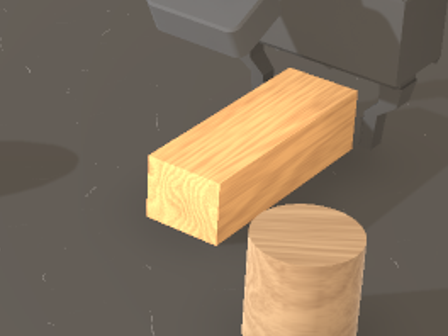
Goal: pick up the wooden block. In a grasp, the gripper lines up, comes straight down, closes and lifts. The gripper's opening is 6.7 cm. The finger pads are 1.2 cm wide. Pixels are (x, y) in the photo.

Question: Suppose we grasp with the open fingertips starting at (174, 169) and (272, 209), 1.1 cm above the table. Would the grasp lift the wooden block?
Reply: Yes.
